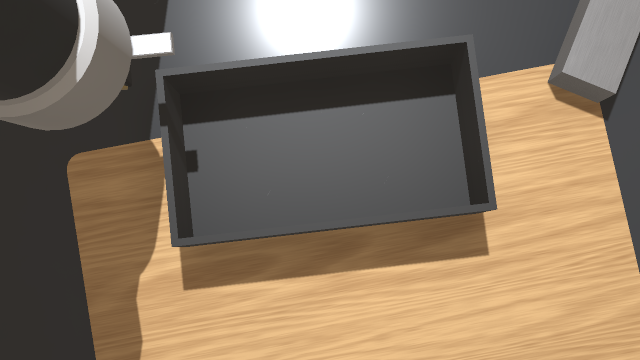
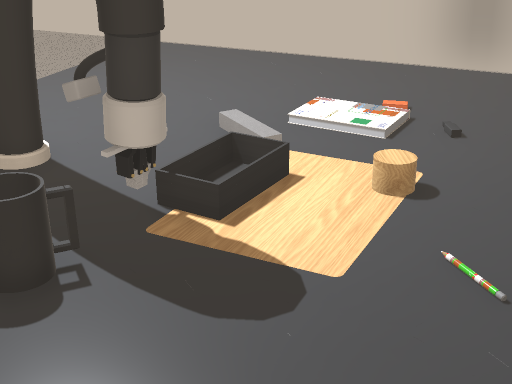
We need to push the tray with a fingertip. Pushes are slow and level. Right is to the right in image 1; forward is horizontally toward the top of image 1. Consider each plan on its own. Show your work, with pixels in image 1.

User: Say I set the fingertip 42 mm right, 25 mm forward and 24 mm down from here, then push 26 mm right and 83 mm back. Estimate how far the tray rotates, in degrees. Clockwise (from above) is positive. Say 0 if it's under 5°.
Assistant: Center of mass: (324, 147)
Path: (182, 47) to (222, 184)
Looking along the push, its line passes 64 mm right of the center of mass.
Pushing on the right turns it counterclockwise.
Answer: -35

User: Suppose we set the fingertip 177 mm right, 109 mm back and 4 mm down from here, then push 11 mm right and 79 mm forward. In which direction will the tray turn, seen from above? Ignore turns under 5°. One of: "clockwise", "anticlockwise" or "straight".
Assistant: Center of mass: (324, 147)
Path: (412, 271) to (429, 130)
Looking along the push, its line passes 58 mm right of the center of mass.
Pushing on the right turns it counterclockwise.
Answer: anticlockwise

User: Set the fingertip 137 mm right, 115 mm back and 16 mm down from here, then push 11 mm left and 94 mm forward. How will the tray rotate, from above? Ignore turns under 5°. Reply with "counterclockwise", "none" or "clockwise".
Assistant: Center of mass: (324, 147)
Path: (339, 281) to (320, 118)
The line of the push goes through the center of mass.
That leaves almost no lever to turn it.
Answer: none

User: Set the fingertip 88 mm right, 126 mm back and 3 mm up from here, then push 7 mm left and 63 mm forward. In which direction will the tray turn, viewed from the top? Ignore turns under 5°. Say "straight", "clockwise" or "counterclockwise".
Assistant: Center of mass: (324, 147)
Path: (250, 303) to (238, 188)
Looking along the push, its line passes 50 mm left of the center of mass.
Pushing on the left turns it clockwise.
Answer: clockwise

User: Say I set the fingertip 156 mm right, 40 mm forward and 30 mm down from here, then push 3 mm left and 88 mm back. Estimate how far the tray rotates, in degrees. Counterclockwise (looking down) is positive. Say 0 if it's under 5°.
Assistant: Center of mass: (324, 147)
Path: (369, 26) to (366, 169)
Looking along the push, its line passes 26 mm left of the center of mass.
Pushing on the left turns it clockwise.
Answer: -17
